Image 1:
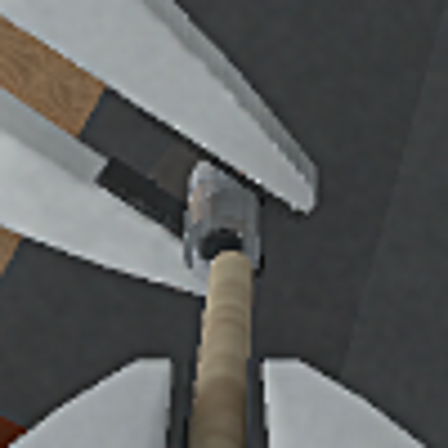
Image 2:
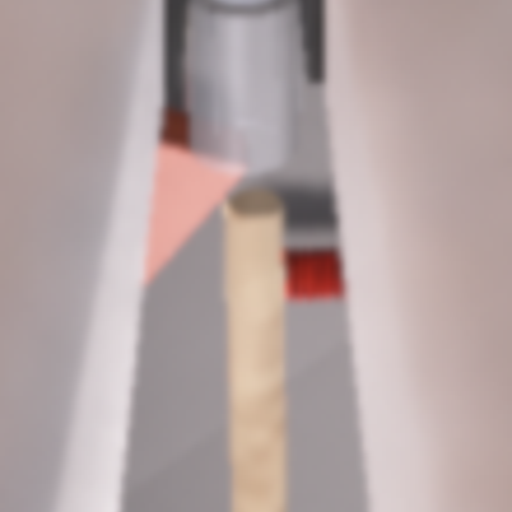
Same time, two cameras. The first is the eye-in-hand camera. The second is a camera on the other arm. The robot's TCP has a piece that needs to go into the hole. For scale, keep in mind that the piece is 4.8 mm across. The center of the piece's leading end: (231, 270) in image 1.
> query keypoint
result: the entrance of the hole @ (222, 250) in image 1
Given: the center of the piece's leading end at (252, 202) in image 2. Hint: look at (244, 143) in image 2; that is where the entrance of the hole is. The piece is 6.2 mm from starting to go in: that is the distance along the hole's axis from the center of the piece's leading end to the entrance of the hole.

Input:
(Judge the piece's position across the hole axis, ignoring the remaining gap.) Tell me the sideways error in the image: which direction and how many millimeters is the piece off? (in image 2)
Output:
Right, 0.7 mm
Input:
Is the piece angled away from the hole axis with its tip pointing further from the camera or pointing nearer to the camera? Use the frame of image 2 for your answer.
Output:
Further
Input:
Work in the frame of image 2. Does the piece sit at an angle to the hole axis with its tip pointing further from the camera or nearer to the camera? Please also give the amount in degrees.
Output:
Further, 2 deg
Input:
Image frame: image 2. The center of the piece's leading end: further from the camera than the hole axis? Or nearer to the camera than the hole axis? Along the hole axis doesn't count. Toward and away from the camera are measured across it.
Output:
Further
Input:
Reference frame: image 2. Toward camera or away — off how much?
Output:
0.9 mm away from the camera.
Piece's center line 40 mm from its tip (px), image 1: (218, 427)
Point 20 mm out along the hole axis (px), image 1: (219, 321)
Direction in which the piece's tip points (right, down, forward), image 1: [-0.08, -0.28, 0.96]
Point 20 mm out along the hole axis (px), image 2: (244, 349)
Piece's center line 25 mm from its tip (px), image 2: (258, 456)
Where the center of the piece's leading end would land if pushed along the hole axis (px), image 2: (253, 137)
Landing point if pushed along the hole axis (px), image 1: (232, 250)
